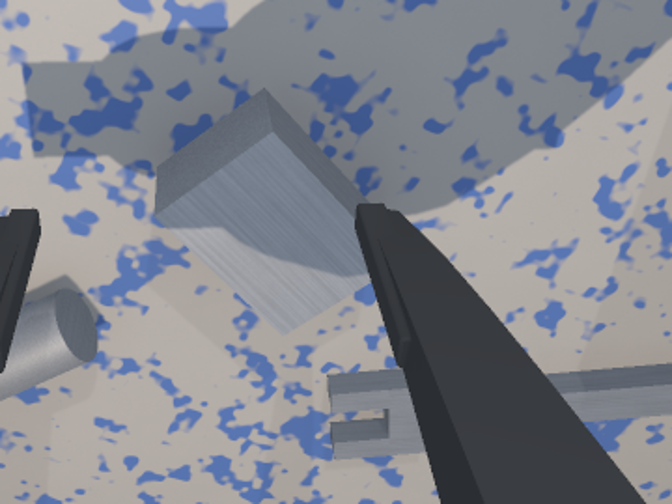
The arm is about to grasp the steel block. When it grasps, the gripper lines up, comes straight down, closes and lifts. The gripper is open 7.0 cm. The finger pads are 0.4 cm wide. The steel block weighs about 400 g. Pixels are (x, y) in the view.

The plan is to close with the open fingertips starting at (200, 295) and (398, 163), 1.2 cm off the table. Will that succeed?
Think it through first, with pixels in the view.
Way in: clear.
The fingers overlap it by 1.2 cm from their tips.
Width at the pads: 3.8 cm
Once gripped, the pads press on it head-on.
Weight: about 400 g
Center of mass: (273, 214), 0.9 cm horizontally from the middle of where it's gripped
The pads can hold that.
Answer: Yes
